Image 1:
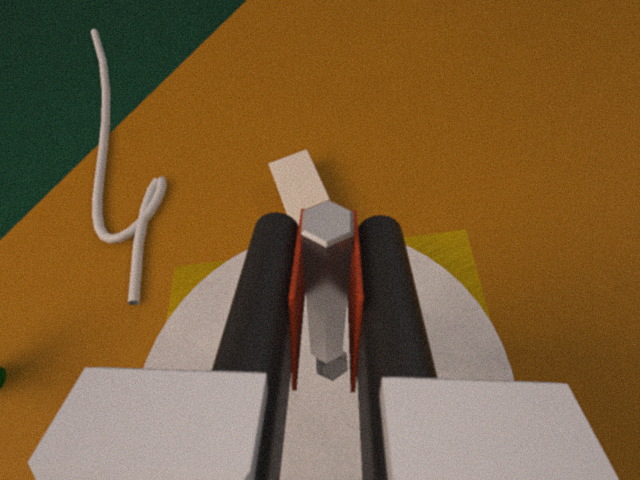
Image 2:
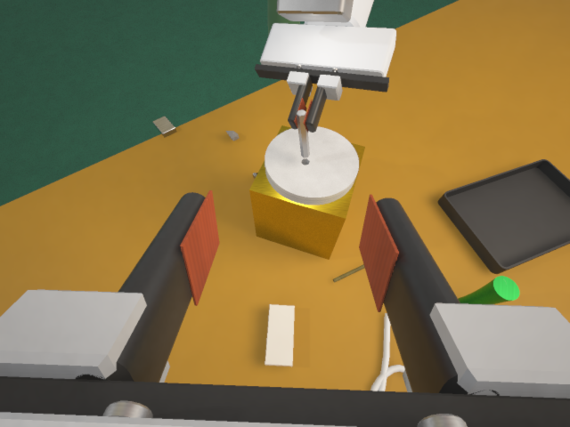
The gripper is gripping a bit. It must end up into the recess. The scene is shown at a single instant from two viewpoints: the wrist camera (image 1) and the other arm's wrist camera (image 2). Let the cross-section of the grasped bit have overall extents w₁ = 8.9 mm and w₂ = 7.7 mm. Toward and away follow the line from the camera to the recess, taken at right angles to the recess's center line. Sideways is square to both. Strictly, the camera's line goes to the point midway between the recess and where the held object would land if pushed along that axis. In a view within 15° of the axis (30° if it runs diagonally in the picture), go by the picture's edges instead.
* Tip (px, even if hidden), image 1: [326, 346]
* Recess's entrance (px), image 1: [331, 362]
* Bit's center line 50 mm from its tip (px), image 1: [327, 230]
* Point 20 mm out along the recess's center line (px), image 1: [319, 336]
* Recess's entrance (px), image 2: [305, 161]
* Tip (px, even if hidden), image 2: [305, 155]
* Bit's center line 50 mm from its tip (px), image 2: [301, 114]
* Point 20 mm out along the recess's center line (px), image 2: [306, 148]
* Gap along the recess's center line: 10.6 mm
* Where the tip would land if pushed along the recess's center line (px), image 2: [304, 162]
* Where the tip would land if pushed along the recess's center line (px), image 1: [332, 359]

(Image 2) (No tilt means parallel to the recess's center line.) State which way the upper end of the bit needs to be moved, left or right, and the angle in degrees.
Right, 9 degrees

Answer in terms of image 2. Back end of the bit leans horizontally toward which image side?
Left

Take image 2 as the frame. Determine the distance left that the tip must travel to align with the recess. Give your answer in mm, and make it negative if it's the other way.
-0.5

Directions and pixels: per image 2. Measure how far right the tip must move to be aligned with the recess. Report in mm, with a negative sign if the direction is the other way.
0.5

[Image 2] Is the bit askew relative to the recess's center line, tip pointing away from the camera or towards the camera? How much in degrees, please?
Towards, 1°

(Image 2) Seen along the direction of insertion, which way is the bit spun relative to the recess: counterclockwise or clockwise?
It's spun clockwise.

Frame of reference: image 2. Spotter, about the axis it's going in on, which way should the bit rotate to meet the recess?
Counterclockwise

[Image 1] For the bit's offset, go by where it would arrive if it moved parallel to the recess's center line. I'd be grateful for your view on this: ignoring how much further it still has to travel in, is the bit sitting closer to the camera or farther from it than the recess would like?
farther

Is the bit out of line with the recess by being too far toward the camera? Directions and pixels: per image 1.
No
